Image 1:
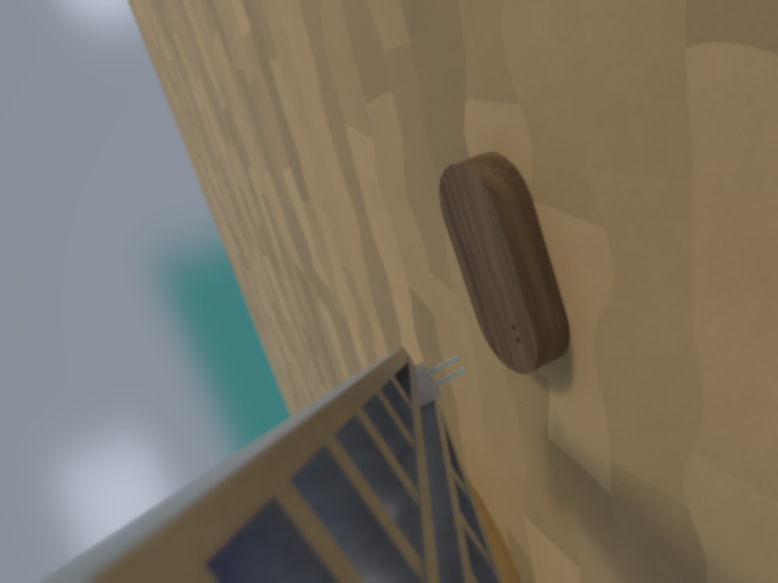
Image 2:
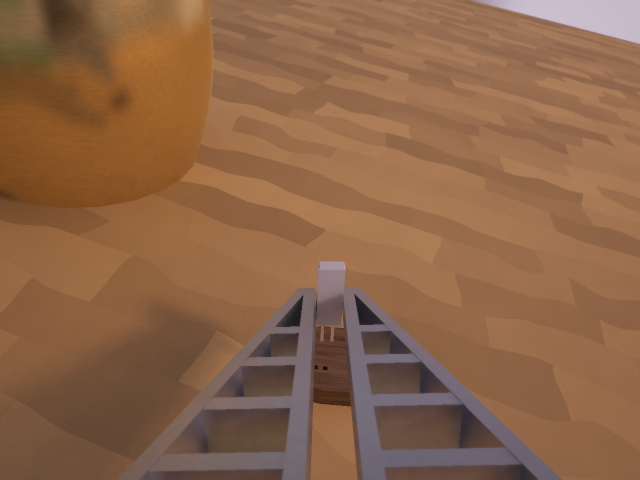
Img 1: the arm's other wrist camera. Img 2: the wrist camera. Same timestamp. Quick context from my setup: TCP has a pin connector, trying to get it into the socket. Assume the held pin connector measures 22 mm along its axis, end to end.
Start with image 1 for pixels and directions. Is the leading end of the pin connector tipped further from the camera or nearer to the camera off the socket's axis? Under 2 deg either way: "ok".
Nearer

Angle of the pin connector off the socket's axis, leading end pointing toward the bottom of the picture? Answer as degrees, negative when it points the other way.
-2

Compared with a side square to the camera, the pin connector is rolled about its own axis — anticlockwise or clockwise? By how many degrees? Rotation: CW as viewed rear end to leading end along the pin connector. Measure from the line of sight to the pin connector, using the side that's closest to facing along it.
Can't tell exactly from this view: somewhere between 24 deg clockwise and 7 deg anticlockwise. A closer look or another angle would help.

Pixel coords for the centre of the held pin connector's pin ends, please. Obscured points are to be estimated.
[461, 362]

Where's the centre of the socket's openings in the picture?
[515, 334]

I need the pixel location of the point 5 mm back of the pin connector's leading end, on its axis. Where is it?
[437, 375]

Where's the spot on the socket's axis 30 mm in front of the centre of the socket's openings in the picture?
[371, 403]

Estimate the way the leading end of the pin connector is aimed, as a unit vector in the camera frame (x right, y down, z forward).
[0.89, -0.46, 0.04]

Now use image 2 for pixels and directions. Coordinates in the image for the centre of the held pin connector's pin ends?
[326, 340]

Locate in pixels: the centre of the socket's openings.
[320, 367]

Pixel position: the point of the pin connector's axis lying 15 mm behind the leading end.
[329, 291]

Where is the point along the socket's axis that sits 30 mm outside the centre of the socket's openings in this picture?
[343, 294]

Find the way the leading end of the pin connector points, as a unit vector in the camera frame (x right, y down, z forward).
[-0.04, 0.89, 0.46]

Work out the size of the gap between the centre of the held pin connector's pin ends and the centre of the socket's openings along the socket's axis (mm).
11.9

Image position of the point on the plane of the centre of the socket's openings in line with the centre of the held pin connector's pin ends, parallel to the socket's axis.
[318, 365]

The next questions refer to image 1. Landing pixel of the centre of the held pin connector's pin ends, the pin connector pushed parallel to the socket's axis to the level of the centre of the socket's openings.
[515, 336]

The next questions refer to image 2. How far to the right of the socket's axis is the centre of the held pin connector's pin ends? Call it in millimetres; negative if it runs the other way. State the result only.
-0.6

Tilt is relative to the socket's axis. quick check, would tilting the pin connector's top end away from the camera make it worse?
yes

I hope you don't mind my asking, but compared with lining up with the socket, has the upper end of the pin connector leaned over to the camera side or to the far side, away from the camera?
Far side
